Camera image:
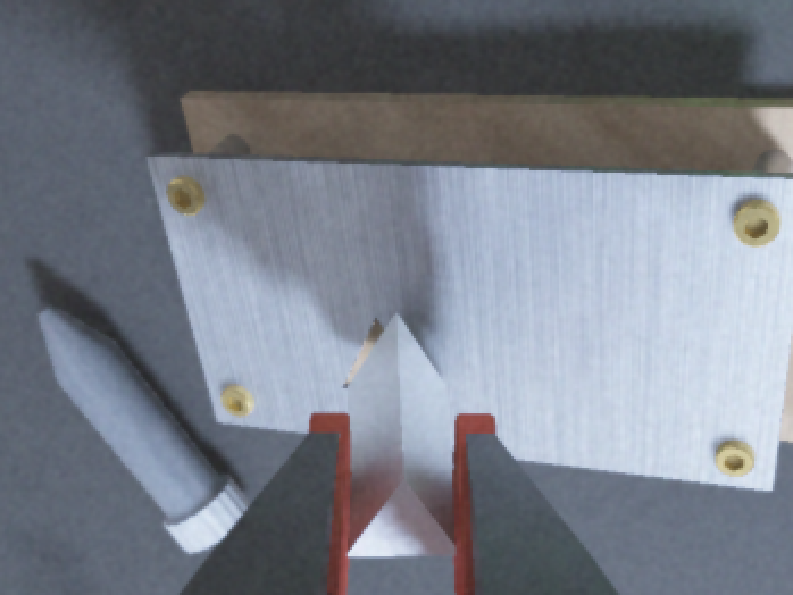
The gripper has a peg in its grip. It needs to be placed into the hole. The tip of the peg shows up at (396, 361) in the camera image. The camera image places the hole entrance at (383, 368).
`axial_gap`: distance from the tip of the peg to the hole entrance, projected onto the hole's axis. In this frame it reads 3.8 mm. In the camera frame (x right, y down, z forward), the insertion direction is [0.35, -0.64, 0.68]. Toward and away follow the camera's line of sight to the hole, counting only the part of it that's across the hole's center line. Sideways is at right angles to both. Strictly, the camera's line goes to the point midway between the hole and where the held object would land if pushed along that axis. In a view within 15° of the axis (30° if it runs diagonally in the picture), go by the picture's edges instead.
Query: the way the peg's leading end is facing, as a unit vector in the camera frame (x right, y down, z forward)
[-0.03, -0.69, 0.73]

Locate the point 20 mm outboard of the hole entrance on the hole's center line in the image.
(332, 444)

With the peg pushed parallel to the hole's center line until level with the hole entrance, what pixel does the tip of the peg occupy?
(405, 348)

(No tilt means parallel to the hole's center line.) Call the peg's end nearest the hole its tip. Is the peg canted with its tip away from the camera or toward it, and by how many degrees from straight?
Tip away from the camera, 10.7°

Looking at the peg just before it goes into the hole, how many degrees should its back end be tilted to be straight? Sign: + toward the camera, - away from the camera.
-10.7°

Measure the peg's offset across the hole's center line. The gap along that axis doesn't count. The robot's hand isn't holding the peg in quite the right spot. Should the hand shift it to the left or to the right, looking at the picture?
It should shift it to the left.

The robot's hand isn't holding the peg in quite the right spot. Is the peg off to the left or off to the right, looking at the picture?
It's off to the right.

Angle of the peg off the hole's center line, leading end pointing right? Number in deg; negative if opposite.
-19.1

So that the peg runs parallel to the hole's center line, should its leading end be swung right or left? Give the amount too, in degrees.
right, 19.1°

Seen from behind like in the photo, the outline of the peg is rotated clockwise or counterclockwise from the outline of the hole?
clockwise

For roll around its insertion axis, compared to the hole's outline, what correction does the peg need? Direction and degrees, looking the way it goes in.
Counterclockwise 7.1°

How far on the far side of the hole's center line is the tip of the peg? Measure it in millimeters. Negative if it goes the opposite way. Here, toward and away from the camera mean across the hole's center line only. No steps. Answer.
-5.7
